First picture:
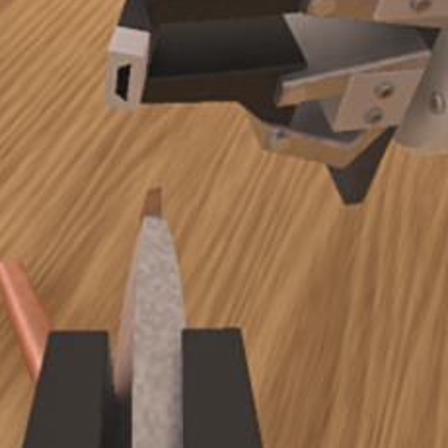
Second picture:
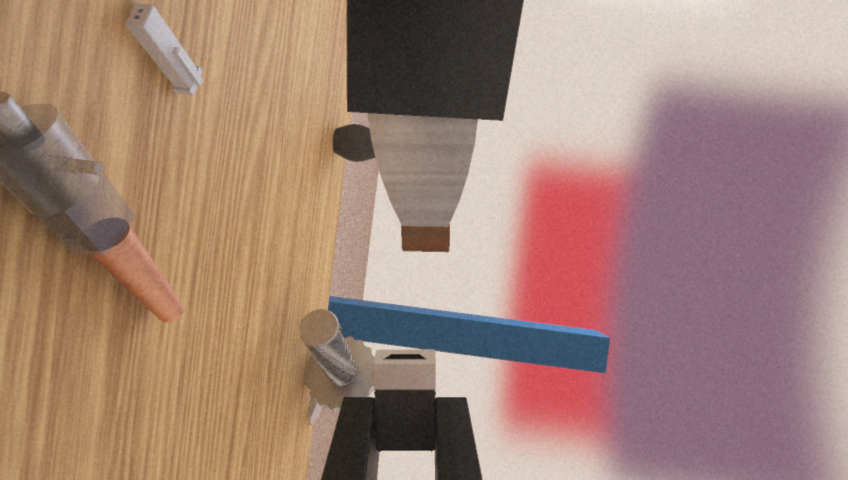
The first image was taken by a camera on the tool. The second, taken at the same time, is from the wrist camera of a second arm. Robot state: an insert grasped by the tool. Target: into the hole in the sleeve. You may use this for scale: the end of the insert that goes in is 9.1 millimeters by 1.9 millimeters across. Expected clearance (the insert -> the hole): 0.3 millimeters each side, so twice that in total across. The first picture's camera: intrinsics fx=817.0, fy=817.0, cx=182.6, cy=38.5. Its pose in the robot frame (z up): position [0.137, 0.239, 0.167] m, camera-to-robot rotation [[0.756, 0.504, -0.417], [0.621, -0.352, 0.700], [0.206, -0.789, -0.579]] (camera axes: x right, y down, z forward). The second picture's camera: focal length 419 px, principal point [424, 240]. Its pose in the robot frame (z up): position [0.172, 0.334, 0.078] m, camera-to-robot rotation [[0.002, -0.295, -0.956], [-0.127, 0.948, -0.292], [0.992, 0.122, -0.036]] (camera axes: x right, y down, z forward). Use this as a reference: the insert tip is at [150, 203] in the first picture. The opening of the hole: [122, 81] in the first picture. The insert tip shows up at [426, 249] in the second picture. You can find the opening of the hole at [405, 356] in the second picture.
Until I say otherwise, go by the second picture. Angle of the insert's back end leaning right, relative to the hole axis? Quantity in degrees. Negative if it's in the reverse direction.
-1

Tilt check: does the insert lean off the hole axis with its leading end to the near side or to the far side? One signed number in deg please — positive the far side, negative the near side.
10

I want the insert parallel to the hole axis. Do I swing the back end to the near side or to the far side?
far side

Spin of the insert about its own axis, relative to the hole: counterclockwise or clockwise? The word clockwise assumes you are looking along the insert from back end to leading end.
clockwise

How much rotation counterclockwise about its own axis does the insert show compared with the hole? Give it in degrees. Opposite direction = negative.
-5

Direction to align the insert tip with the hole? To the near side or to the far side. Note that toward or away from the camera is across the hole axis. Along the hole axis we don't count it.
far side
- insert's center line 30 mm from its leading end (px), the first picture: [146, 405]
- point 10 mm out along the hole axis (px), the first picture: [110, 122]
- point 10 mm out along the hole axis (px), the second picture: [404, 316]
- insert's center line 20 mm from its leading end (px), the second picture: [424, 144]
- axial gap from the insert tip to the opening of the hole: 2.84 cm
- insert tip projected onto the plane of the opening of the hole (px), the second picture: [425, 381]
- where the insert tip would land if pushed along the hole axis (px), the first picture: [179, 74]

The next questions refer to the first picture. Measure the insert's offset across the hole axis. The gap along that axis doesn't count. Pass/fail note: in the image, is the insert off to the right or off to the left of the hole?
Off to the right

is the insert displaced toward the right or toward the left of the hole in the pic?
toward the right
